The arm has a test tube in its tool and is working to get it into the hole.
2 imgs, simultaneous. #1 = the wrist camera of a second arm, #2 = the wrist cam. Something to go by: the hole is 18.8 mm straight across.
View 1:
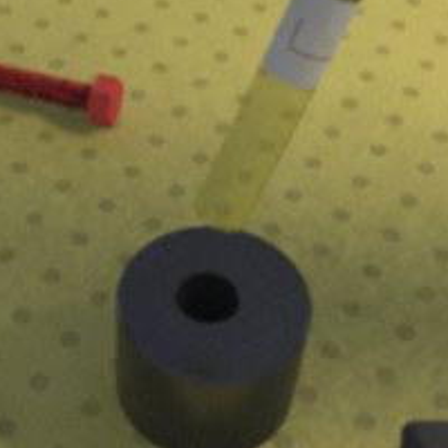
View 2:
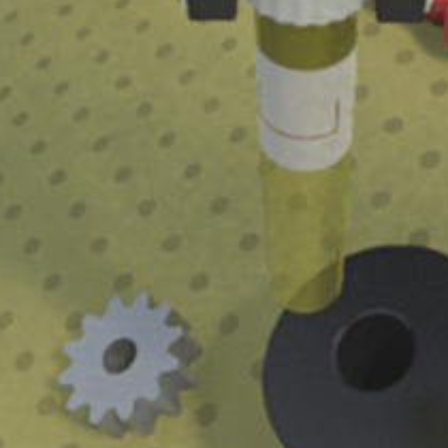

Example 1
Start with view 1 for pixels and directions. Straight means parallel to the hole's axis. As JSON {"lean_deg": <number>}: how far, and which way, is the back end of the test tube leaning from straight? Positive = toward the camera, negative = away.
{"lean_deg": -14}

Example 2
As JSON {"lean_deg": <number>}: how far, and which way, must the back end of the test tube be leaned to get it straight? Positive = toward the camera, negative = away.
{"lean_deg": 14}

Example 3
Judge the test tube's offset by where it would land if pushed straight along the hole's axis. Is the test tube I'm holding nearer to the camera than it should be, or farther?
It's nearer than it should be.

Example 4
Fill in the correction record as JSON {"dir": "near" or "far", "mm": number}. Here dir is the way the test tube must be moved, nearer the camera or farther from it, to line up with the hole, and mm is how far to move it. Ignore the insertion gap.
{"dir": "far", "mm": 3.3}

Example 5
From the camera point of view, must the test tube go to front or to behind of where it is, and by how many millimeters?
To behind, 3.3 mm

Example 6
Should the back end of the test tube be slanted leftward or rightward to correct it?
It should be slanted leftward.
